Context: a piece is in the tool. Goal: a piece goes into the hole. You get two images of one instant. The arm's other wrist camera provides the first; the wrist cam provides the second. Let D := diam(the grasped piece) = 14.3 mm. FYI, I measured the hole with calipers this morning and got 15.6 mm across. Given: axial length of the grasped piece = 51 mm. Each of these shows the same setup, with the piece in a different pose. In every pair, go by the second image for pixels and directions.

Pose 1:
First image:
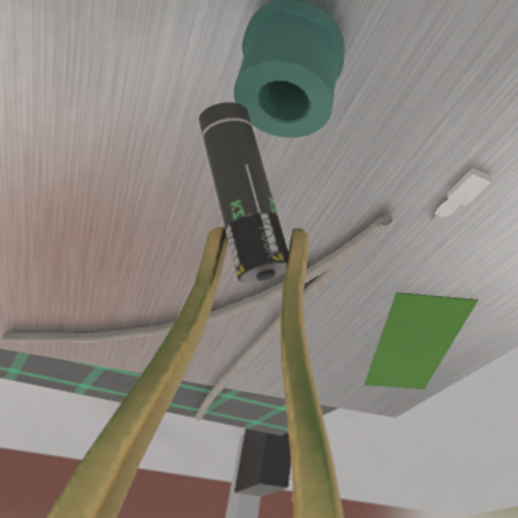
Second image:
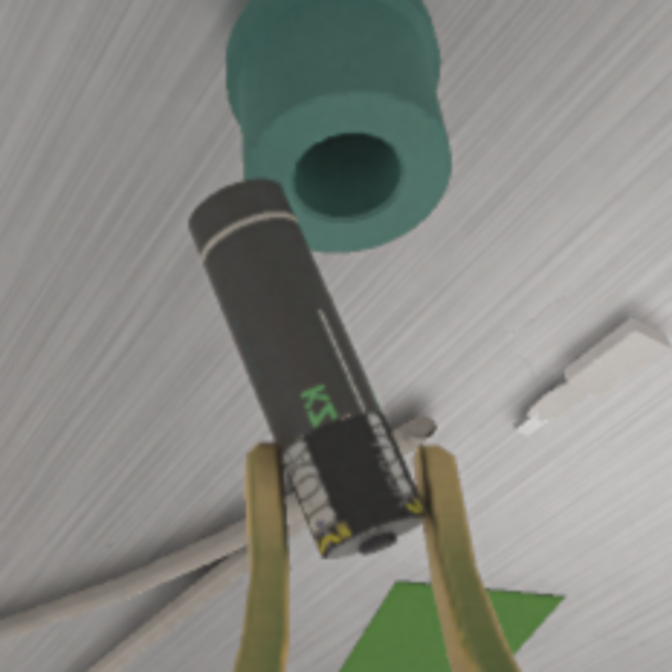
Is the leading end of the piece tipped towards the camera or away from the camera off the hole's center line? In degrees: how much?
22° towards
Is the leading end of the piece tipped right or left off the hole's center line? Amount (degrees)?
17° left
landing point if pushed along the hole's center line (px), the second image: (233, 173)
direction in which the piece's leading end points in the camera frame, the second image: [-0.33, -0.88, 0.35]

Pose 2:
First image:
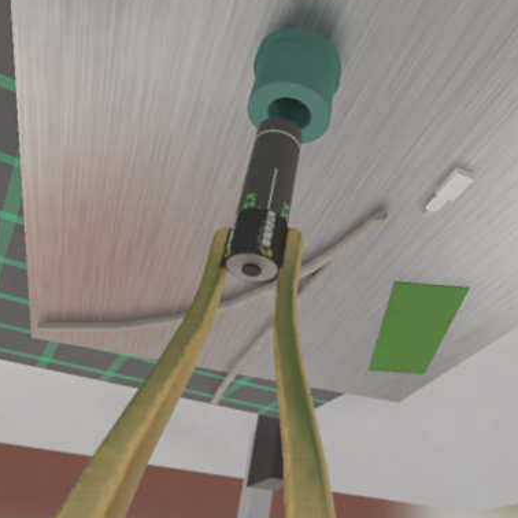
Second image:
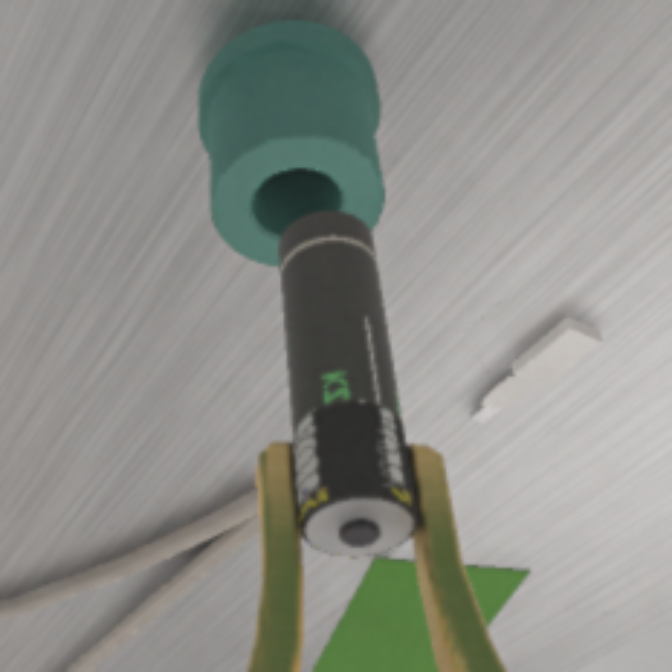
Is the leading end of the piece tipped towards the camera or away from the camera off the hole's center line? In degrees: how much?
0°
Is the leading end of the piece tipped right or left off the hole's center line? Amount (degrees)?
0°
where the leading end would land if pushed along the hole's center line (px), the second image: (314, 151)
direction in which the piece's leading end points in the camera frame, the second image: [0.00, -0.76, 0.64]

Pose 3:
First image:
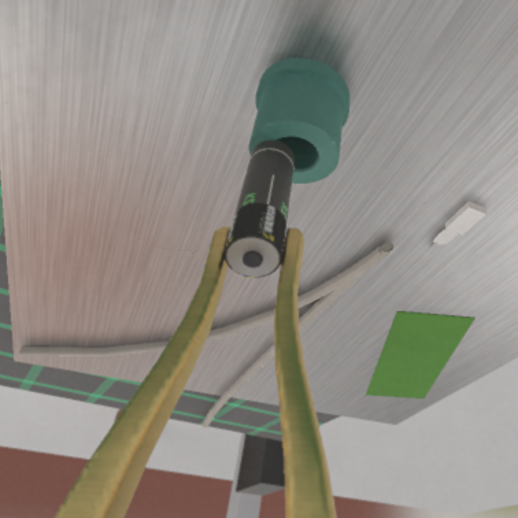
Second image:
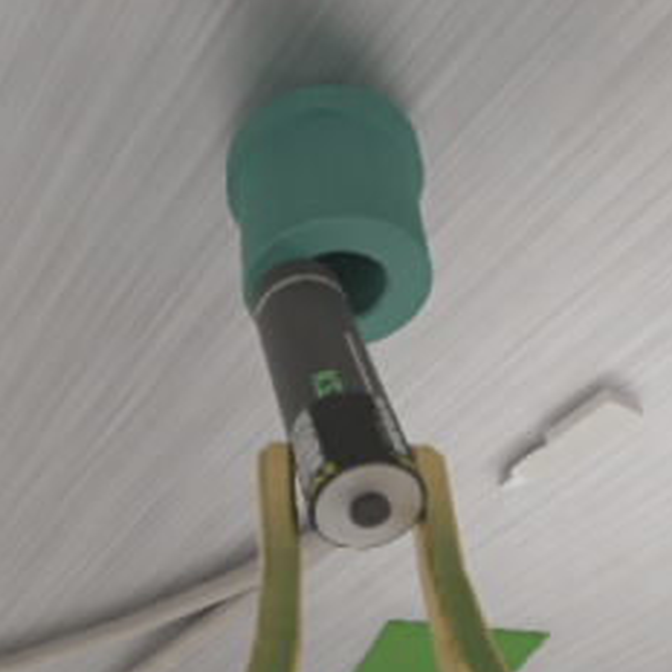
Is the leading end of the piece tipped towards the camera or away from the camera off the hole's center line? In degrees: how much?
15° away
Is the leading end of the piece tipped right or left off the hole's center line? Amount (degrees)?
8° left
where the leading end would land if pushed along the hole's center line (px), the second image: (294, 288)
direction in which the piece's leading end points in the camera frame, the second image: [-0.09, -0.56, 0.82]

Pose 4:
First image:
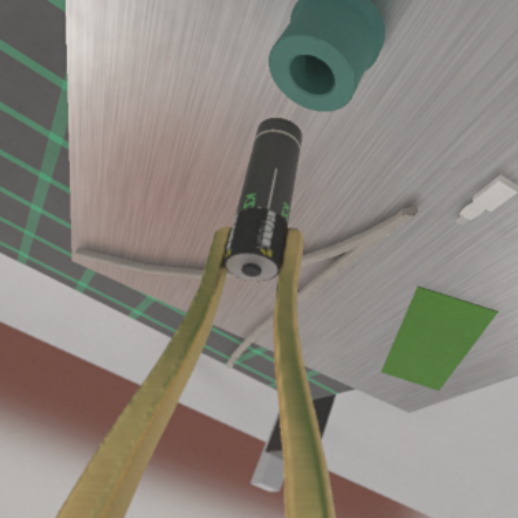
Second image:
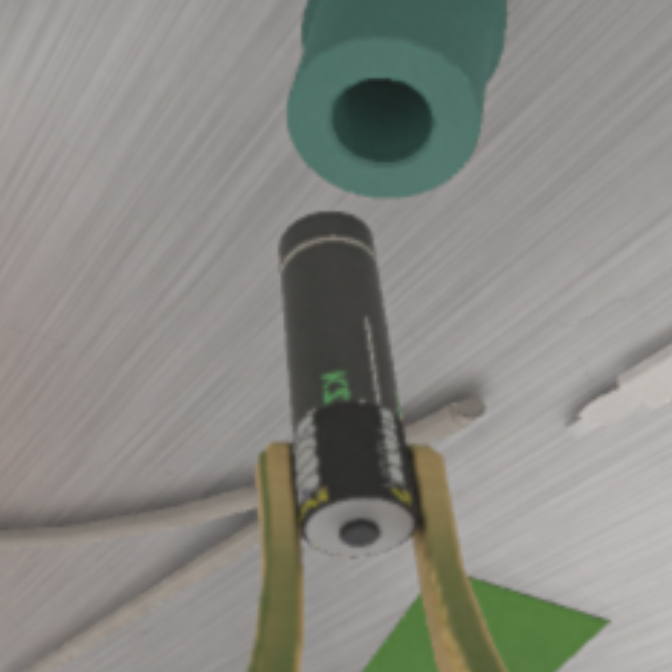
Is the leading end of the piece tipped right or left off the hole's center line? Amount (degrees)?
14° left
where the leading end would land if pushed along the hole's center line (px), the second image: (345, 165)
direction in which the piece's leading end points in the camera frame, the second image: [0.00, -0.76, 0.64]

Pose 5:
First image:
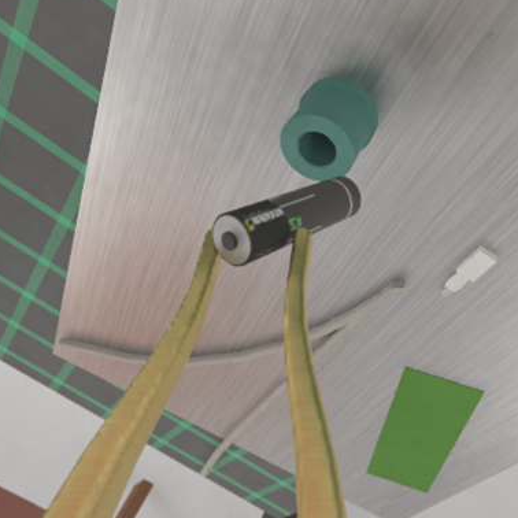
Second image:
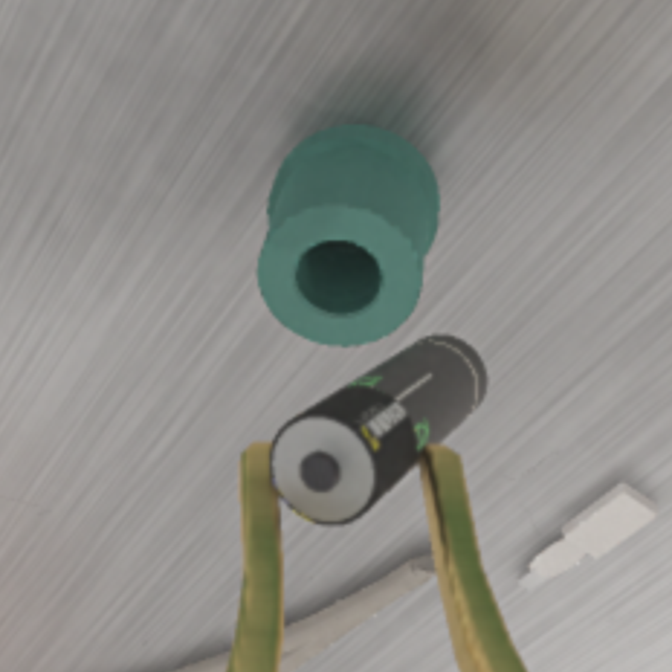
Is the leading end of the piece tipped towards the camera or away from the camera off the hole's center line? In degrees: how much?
20° away
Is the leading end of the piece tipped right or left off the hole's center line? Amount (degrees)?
17° right
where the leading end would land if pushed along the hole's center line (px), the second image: (448, 288)
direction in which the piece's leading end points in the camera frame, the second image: [0.49, -0.22, 0.84]

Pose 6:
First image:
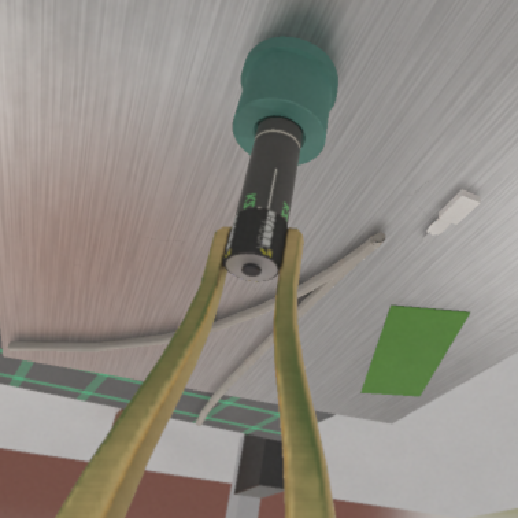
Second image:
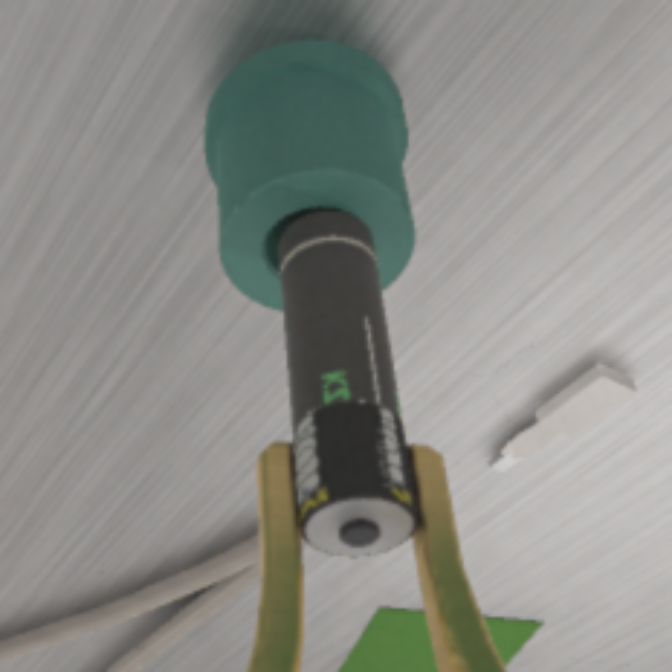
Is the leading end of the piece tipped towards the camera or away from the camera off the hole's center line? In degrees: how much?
0°
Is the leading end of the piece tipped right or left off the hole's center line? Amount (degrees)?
0°
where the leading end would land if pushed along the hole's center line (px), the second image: (324, 236)
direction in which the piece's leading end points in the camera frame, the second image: [0.00, -0.76, 0.64]
